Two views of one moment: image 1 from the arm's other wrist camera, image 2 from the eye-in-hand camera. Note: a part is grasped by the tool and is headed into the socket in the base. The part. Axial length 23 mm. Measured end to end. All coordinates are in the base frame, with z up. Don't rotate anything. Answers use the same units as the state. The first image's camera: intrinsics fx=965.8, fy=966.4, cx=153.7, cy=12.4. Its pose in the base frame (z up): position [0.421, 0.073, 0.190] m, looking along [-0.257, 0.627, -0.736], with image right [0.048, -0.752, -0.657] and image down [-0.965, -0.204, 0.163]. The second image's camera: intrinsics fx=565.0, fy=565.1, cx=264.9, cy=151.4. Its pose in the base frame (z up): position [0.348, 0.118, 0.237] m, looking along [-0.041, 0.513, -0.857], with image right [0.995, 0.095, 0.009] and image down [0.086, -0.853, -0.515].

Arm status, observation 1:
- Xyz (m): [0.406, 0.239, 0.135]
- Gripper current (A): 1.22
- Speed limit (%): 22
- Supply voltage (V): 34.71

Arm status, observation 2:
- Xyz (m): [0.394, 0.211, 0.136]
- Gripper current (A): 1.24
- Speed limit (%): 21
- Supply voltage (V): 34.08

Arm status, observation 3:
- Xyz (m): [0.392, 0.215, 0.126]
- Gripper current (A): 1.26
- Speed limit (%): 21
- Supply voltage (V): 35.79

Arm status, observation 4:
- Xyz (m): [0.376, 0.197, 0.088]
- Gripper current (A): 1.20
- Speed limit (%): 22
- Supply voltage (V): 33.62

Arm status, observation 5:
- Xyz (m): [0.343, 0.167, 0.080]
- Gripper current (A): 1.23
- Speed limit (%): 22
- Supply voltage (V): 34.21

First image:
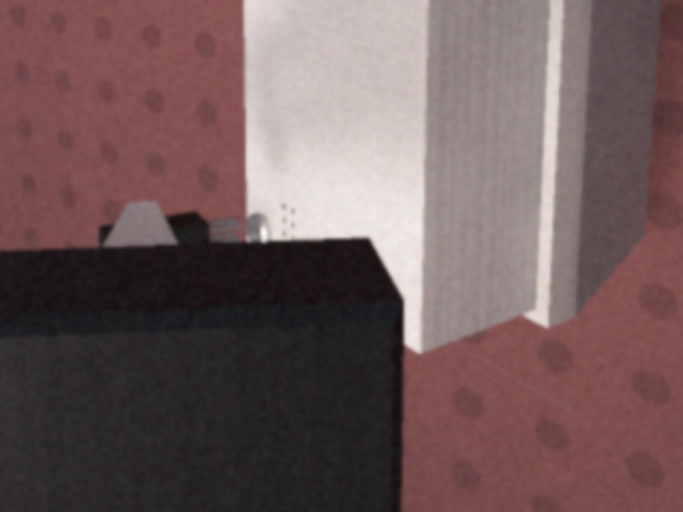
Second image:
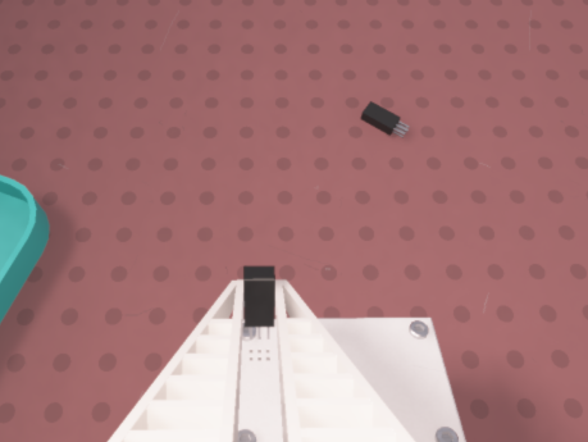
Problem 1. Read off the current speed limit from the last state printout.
22%
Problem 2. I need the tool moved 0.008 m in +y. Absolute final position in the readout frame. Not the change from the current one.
[0.343, 0.175, 0.080]
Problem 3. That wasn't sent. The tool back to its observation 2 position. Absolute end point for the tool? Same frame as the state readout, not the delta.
[0.394, 0.211, 0.136]
